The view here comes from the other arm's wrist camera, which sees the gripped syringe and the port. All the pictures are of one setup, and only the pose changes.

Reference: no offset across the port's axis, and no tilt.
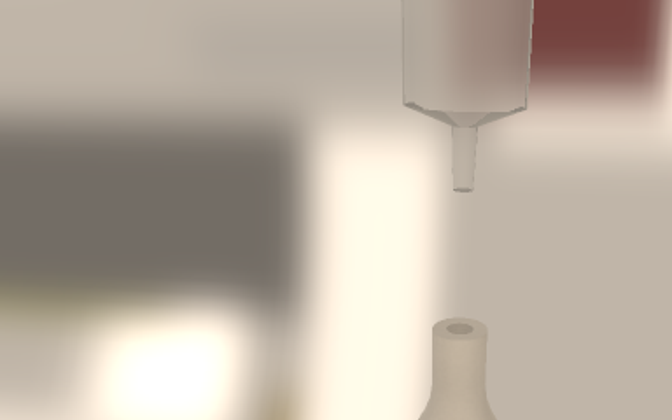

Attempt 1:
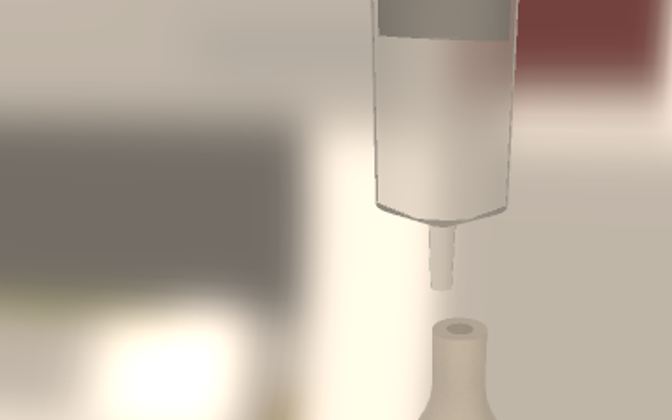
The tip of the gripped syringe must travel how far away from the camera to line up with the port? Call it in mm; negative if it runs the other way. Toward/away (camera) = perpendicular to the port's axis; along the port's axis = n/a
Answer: 10.4
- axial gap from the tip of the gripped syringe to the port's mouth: 11.8 mm

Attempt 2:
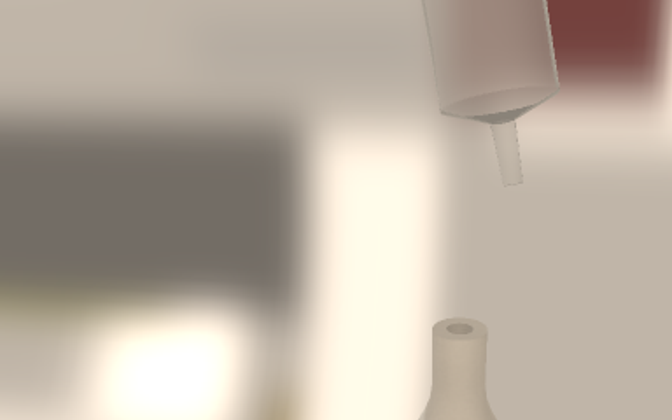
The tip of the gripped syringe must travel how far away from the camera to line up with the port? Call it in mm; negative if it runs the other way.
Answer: -0.4
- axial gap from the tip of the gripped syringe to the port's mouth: 25.9 mm

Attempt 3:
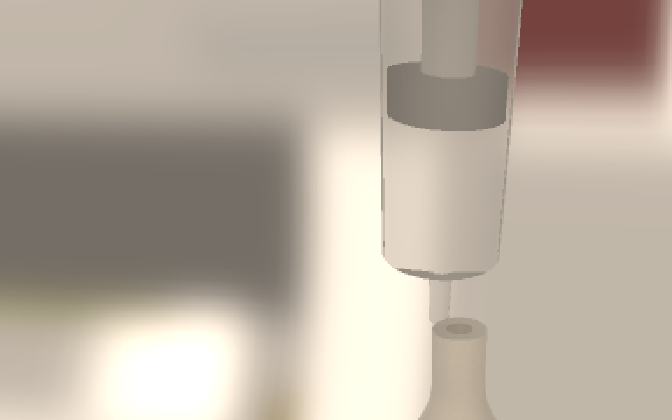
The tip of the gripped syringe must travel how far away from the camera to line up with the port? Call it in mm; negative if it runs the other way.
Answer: 0.1
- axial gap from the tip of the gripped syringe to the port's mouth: 1.8 mm

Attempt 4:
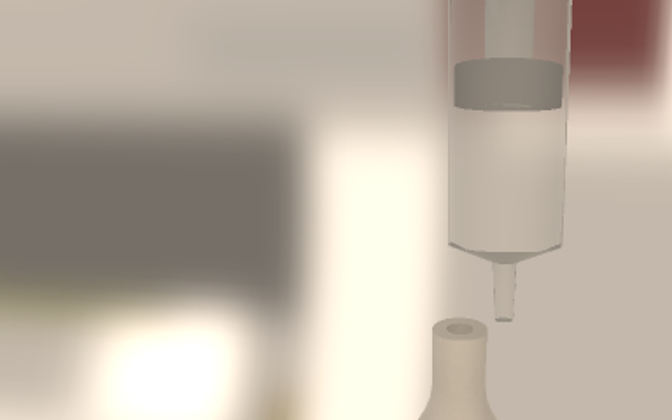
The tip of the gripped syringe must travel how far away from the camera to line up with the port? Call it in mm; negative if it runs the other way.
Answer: 1.7
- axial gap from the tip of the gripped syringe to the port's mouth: 2.7 mm

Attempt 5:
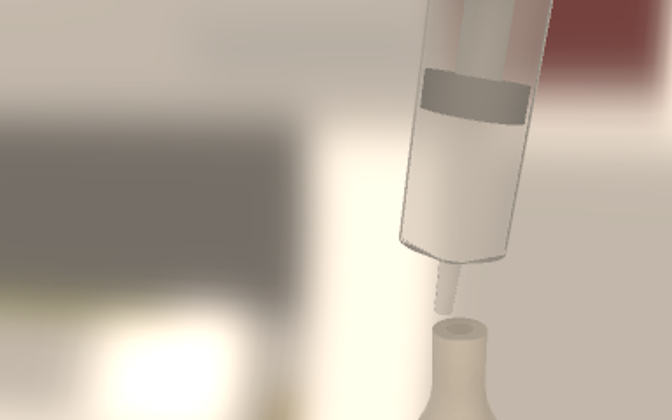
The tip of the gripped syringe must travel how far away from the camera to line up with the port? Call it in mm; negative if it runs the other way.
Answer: -5.8
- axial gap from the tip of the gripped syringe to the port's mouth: 0.8 mm

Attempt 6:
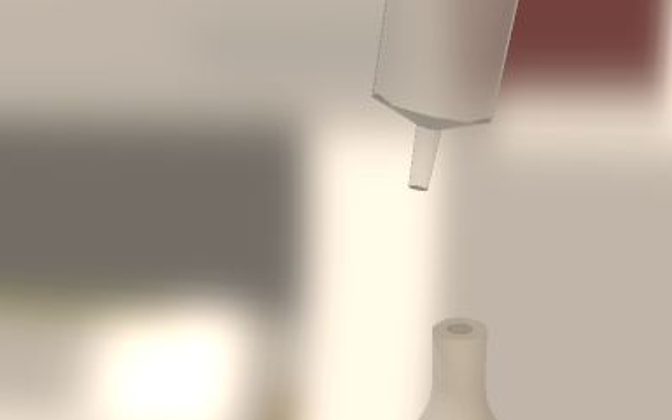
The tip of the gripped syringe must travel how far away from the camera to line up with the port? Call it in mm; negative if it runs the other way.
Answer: -2.6
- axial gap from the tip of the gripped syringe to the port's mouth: 24.3 mm

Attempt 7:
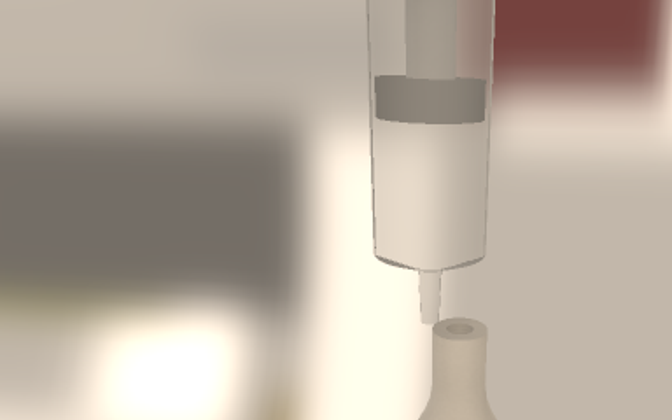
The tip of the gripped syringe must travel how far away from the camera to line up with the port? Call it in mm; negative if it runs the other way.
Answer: -2.8
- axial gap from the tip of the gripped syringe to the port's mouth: 0.1 mm
